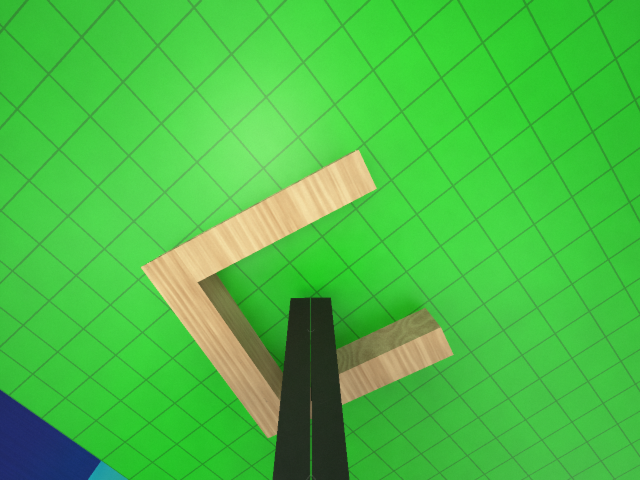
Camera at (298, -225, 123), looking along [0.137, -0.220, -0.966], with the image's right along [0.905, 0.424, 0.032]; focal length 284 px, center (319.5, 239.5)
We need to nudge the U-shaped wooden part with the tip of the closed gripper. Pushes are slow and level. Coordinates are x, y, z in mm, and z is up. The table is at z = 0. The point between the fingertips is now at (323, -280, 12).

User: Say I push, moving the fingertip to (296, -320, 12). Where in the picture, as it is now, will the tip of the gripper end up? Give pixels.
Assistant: (219, 358)

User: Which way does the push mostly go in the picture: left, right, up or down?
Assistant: left

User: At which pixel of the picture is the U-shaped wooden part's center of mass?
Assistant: (287, 313)

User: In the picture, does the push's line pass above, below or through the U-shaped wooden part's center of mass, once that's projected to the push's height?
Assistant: Through it

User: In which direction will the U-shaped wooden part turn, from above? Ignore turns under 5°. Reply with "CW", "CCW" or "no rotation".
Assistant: no rotation

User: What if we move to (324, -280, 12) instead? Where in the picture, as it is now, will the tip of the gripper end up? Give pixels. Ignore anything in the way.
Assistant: (313, 308)

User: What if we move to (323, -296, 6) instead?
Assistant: (296, 330)
